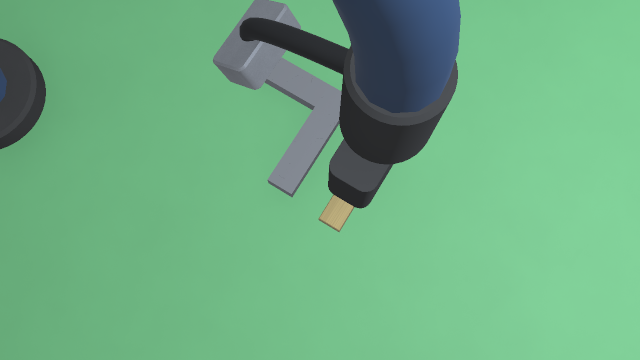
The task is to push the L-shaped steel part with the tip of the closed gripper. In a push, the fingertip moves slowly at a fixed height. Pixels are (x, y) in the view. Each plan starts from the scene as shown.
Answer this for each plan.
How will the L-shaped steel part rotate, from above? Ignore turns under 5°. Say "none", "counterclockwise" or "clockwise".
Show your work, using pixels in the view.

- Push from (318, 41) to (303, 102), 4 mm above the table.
Center of mass: (301, 114)
Looking along the push, its line passes 1 mm right of the center of mass.
That leaves almost no lever to turn it.
Answer: none

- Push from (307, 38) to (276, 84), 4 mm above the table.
Center of mass: (301, 114)
Looking along the push, its line passes 30 mm right of the center of mass.
Pushing on the right turns it counterclockwise.
Answer: counterclockwise

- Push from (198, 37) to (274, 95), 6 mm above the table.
Center of mass: (301, 114)
Looking along the push, its line passes 1 mm right of the center of mass.
That leaves almost no lever to turn it.
Answer: none
